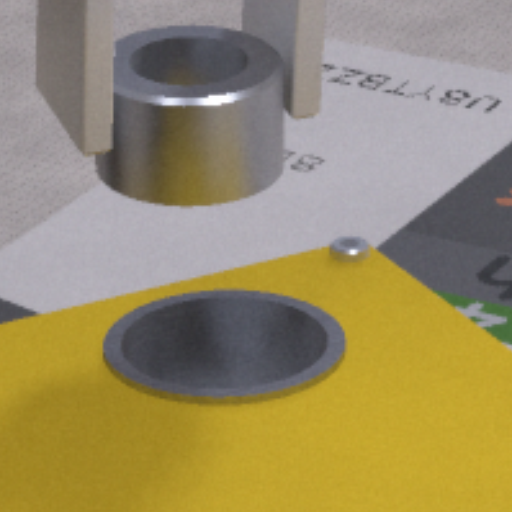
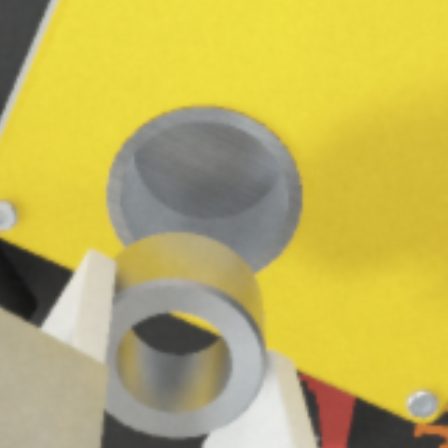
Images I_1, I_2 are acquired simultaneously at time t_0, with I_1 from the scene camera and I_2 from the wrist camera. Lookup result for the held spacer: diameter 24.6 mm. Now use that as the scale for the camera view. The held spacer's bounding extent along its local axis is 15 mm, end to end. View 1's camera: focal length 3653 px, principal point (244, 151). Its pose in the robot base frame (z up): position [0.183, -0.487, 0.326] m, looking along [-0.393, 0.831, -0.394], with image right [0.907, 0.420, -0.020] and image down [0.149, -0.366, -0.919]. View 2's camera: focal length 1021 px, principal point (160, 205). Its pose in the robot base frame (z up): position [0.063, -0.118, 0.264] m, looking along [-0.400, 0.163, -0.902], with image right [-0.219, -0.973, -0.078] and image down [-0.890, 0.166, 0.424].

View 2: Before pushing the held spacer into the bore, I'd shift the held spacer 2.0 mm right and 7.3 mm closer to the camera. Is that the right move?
No. Swing the held spacer's rear end 2° farther from the camera, pivoting on its leading end. Then make that move, and slide it straight in.
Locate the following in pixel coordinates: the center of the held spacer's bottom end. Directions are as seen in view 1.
(190, 164)
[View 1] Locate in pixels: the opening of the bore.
(224, 341)
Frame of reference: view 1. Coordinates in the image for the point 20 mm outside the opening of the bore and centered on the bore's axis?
(220, 202)
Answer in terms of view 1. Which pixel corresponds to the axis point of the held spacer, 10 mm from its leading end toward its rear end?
(189, 95)
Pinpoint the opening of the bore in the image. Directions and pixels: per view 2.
(203, 200)
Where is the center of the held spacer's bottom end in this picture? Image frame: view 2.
(178, 309)
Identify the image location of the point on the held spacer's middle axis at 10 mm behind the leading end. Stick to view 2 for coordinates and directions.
(175, 344)
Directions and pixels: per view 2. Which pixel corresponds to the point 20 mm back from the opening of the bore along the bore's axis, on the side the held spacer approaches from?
(198, 258)
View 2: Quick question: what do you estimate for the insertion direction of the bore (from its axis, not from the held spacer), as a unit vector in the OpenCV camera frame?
[0.08, -0.42, 0.90]
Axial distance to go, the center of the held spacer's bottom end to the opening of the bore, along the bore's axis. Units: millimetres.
22.6 mm
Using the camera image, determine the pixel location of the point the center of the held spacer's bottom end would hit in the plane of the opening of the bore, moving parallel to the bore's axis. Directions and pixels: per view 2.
(187, 238)
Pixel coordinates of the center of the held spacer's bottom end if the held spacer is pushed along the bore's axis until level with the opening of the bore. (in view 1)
(194, 320)
